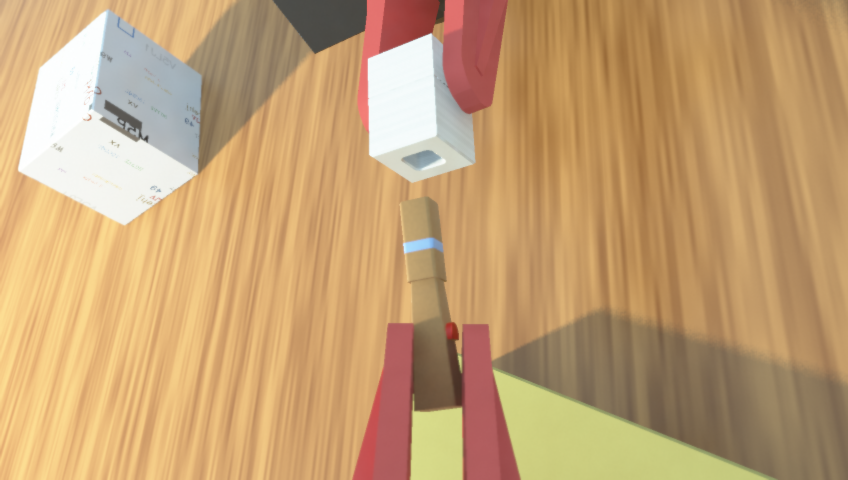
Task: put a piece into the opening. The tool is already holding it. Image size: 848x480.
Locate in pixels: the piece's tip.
(418, 202)
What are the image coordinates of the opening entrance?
(423, 160)
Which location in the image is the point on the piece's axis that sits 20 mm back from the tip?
(429, 303)
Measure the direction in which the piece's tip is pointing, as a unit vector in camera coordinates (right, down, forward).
[-0.10, -0.96, 0.26]
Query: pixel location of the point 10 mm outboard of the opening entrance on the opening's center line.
(425, 204)
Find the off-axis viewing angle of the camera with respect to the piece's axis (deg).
72.5
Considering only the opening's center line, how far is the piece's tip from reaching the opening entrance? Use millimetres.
13.5 mm
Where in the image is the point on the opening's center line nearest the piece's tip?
(426, 220)
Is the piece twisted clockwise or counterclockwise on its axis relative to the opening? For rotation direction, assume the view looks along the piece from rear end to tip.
Clockwise
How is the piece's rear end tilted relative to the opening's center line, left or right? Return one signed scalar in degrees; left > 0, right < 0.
-3.5
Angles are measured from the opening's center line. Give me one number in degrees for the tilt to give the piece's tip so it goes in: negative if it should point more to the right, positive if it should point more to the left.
-3.5°
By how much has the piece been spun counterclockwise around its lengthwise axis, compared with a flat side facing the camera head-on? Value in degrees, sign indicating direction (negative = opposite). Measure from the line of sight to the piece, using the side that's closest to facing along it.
19.6
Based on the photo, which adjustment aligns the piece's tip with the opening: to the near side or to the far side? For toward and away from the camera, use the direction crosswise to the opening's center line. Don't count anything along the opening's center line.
Far side
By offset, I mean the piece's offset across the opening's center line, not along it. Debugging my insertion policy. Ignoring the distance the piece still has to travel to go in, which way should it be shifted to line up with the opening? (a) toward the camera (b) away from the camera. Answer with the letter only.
b
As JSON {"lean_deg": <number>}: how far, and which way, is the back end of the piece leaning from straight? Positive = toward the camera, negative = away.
{"lean_deg": -6.6}
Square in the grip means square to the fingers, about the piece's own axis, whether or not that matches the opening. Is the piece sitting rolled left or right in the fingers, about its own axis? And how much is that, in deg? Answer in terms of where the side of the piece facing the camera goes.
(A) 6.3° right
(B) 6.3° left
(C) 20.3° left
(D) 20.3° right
C
